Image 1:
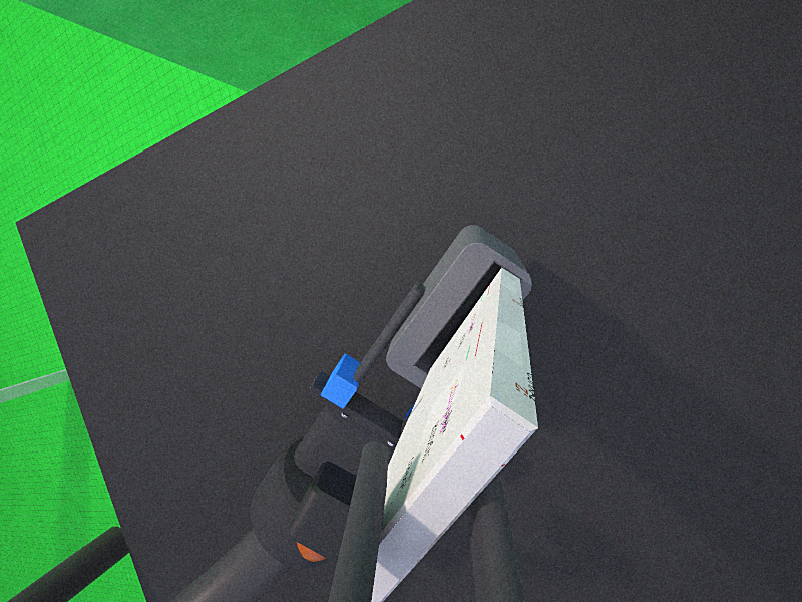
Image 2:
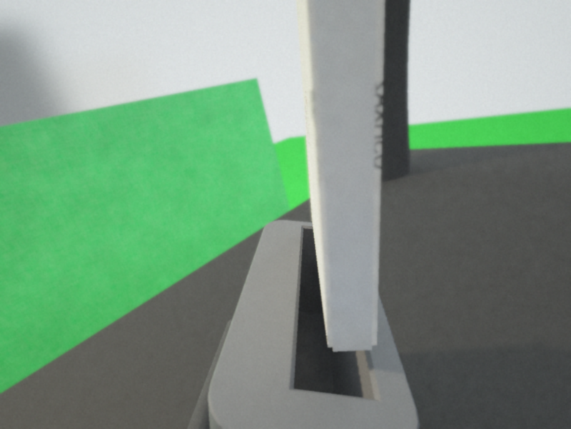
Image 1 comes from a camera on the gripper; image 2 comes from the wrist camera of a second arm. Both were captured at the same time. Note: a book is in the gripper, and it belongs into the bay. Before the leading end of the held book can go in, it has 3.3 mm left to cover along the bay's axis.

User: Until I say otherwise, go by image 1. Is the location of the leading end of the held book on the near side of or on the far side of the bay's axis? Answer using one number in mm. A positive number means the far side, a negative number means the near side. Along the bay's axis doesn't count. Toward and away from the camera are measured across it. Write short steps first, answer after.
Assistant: Image 1: tip at [472, 325], bay at [464, 325]
Image 2: tip at [333, 264], bay at [325, 279]
Let g be the gap along the axis, d the offset away from image 1's camera, and s the offset to the right in image 1
s ≈ 4.0 mm
In image 1 it looks 0.0 mm out along the axis: 0.41 g + 0.91 d - 0.02 s = 0.0
In image 2 it looks 5.0 mm out along the axis: 0.81 g - 0.39 d + 0.43 s = 5.0
Solving: g = 3.4 mm, d = -1.4 mm
=> -1.4
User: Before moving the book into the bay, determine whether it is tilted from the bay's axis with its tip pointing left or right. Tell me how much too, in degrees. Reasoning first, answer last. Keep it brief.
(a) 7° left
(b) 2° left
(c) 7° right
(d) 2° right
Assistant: Tip at [472, 325]
50 mm back along its center line: [462, 366]
If it were straight, that would be at [478, 378]
The difference has a component of 15.8 px left
At about 2.64 px/mm, that's 15.8 / 2.64 = 6.0 mm
Its rear end leans asin(6.0 / 50) = 7° that way, so its tip points right
=> c
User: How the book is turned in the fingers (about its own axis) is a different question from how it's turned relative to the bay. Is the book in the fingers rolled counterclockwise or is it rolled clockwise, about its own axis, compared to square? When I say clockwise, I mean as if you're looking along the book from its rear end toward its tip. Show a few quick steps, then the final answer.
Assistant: Across its tip, its midline runs from [466, 321] to [479, 329]
Square in the fingers, that would run from [465, 324] to [480, 326]
So it's rolled about 27° clockwise
=> clockwise
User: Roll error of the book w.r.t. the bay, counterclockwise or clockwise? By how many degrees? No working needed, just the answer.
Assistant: 3° counterclockwise
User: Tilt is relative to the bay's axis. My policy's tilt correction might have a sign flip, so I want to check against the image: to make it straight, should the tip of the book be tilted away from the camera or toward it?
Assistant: The tip should be tilted toward the camera.
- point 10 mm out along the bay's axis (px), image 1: [465, 334]
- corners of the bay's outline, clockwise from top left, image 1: [494, 262], [521, 280], [438, 381], [414, 366]
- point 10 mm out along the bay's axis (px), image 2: [329, 251]
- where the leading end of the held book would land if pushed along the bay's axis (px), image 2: [332, 272]
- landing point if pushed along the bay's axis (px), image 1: [472, 322]
